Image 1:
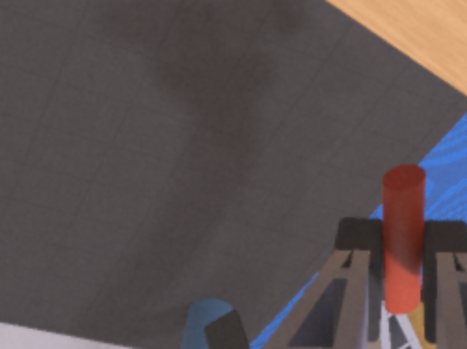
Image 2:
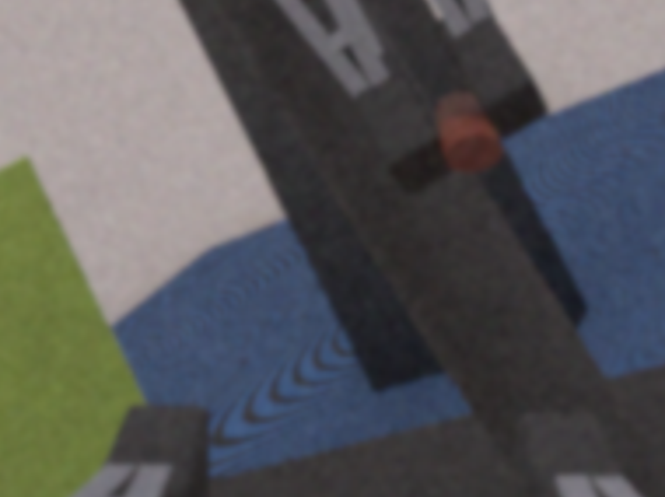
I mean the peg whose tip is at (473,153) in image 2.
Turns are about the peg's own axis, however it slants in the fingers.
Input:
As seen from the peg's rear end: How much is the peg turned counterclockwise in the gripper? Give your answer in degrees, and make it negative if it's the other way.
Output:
17.2
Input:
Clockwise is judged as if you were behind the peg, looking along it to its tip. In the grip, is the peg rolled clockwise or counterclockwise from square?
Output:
counterclockwise
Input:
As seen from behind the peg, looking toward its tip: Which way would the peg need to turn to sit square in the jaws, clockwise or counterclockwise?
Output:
clockwise
